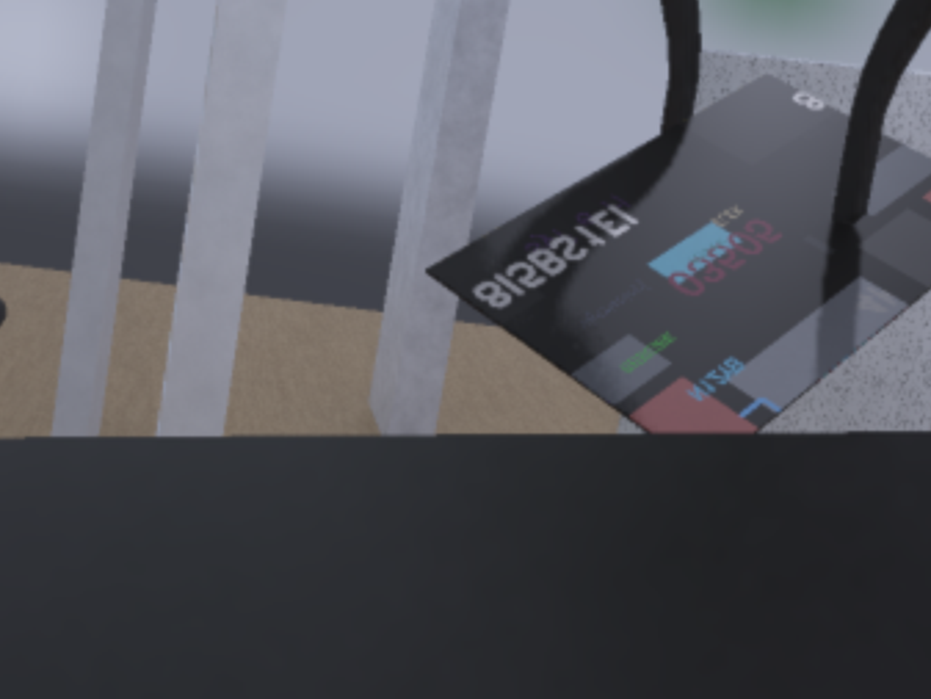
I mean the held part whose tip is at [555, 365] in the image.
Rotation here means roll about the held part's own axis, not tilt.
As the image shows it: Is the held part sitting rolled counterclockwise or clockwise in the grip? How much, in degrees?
clockwise, 18°
